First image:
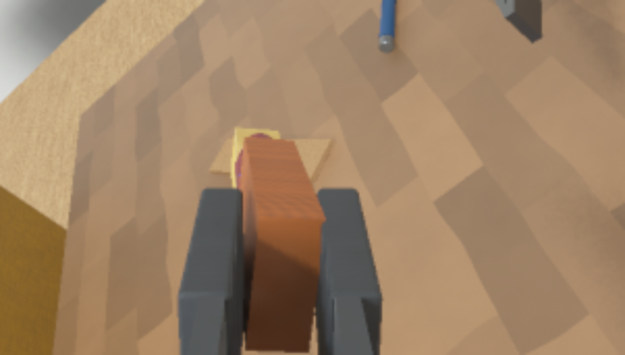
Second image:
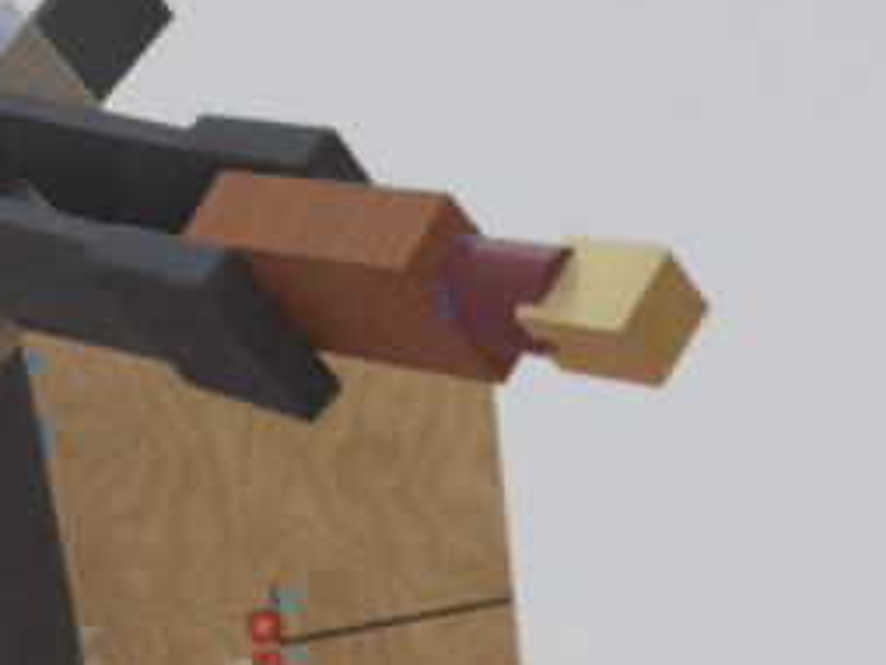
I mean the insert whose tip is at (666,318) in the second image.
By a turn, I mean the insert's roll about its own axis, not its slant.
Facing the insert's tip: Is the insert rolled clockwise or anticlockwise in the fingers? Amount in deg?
anticlockwise, 6°

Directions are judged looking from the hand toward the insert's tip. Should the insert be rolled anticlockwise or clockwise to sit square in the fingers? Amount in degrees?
anticlockwise, 6°
